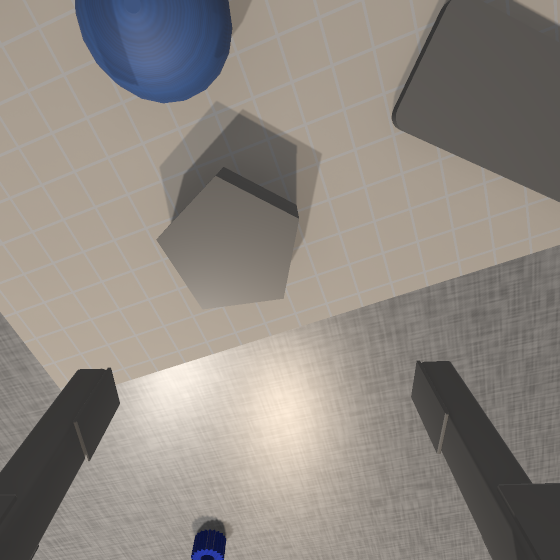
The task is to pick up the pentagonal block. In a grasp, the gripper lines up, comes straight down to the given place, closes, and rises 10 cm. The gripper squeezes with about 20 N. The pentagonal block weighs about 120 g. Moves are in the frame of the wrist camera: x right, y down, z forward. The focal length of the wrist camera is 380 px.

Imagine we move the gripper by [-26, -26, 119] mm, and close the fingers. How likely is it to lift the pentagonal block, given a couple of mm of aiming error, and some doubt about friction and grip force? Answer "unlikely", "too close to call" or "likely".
likely

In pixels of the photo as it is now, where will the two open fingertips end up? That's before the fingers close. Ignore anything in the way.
[155, 293] and [306, 289]

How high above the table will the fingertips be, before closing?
15 mm

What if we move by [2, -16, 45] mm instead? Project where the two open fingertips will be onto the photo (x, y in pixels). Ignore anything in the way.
[163, 320] and [381, 315]

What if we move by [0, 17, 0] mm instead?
[116, 436] and [413, 430]
